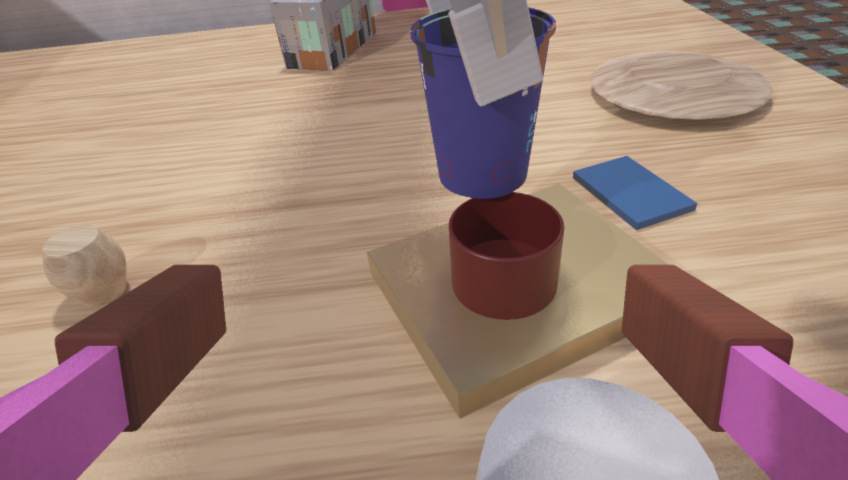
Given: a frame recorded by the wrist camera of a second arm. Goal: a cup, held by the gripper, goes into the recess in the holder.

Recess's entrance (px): (505, 222)
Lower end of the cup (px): (482, 173)
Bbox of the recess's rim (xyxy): [452, 192, 560, 257]
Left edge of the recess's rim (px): (452, 222)
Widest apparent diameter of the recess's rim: 109 px
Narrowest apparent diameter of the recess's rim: 65 px
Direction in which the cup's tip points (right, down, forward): [0.08, 0.78, 0.63]
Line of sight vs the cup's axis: 58°
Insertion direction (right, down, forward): [0.08, 0.78, 0.63]
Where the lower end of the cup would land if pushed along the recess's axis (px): (482, 175)

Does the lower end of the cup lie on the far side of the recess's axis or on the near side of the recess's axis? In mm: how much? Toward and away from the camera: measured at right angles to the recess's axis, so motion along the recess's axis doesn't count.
Far side, 32.8 mm

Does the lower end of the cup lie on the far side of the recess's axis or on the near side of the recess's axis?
Far side
